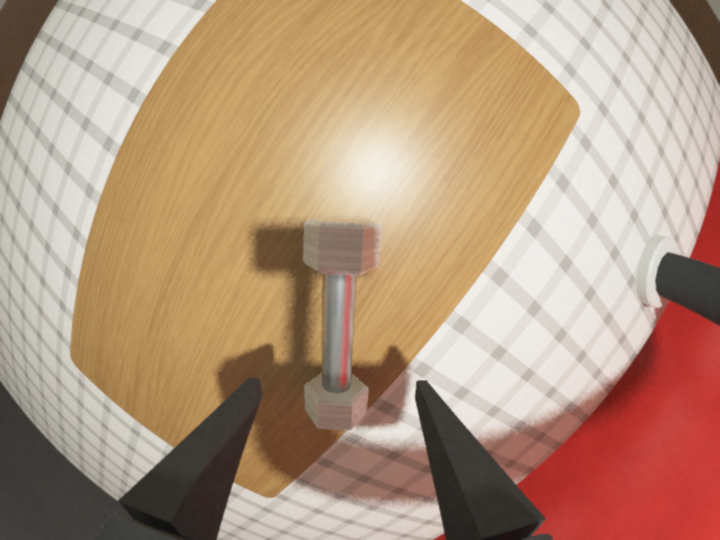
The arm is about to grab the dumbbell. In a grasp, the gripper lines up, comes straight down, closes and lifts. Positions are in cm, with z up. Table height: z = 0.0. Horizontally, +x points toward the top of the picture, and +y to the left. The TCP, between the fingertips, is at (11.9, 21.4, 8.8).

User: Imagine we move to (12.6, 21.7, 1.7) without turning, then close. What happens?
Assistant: It's held firmly, and lifts cleanly.
